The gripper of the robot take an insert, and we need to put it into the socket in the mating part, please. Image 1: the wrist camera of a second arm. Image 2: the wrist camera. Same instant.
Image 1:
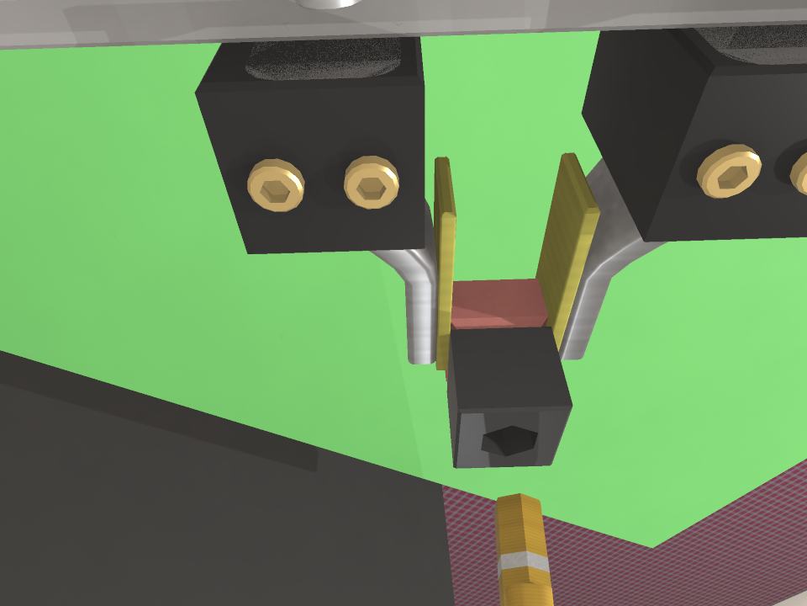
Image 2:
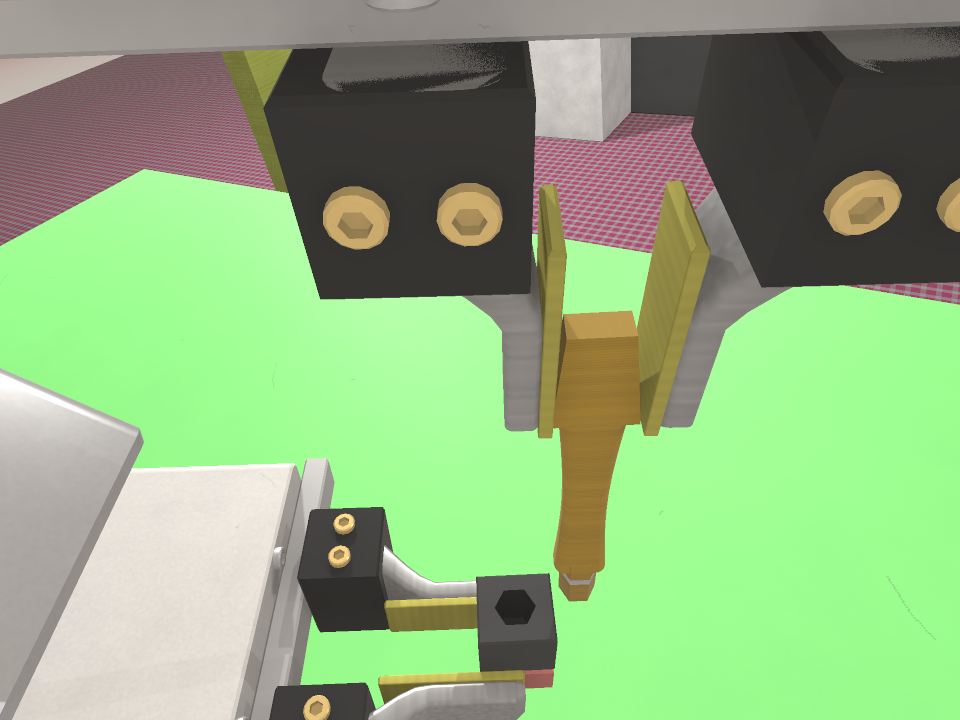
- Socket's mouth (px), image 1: (508, 441)
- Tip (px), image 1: (516, 504)
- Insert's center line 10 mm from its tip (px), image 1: (523, 581)
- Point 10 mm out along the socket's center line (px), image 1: (522, 520)
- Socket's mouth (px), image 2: (515, 606)
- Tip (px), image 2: (576, 586)
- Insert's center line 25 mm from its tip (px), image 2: (582, 521)
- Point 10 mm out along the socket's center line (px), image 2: (515, 580)
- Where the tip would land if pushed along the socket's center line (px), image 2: (575, 594)
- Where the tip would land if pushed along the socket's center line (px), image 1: (513, 482)

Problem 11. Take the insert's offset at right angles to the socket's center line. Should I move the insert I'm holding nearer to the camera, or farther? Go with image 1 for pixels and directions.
I should move it nearer.

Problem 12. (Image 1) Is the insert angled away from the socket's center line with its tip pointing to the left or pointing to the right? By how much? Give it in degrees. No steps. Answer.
Right, 4°

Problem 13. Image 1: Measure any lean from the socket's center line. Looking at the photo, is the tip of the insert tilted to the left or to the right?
To the right.

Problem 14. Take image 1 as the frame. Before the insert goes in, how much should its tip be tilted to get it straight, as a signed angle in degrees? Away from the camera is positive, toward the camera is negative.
-3°
